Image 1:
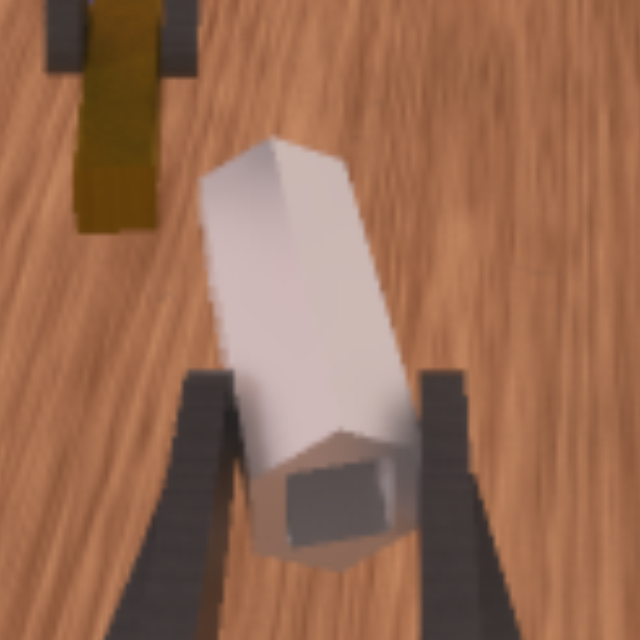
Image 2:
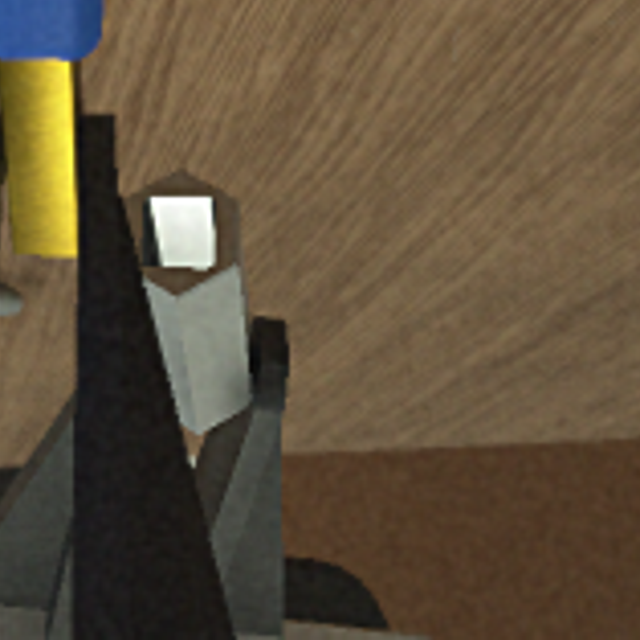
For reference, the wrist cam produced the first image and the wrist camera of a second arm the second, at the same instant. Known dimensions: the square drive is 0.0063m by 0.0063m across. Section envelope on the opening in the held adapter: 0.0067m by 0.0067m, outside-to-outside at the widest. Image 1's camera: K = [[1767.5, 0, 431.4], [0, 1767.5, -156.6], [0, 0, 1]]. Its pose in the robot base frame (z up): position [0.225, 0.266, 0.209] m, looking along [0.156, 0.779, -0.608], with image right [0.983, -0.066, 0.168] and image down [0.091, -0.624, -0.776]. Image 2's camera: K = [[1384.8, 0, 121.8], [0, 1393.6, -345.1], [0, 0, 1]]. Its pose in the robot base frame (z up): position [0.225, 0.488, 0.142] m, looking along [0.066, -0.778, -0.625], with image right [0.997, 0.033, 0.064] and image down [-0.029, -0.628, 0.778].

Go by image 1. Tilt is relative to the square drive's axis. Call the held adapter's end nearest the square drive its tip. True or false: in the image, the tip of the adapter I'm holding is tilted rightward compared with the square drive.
False

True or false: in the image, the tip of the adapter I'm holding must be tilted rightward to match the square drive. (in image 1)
True
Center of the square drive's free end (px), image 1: (115, 200)
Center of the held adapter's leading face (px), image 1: (272, 200)
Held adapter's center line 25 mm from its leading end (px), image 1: (327, 447)
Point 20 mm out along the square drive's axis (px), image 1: (102, 393)
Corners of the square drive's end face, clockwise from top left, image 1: (71, 168), (156, 166), (158, 231), (75, 234)
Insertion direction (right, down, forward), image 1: [-0.11, -0.47, 0.88]
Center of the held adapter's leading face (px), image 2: (178, 231)
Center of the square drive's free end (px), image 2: (48, 221)
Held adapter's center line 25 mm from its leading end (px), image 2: (197, 350)
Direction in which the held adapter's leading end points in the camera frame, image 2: [-0.10, -0.76, -0.64]
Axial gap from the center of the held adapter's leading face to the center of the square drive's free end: 0.7 mm
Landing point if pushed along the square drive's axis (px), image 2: (178, 227)
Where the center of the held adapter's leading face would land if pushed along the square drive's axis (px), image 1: (272, 194)

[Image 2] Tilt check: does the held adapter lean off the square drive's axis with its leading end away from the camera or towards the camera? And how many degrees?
0°
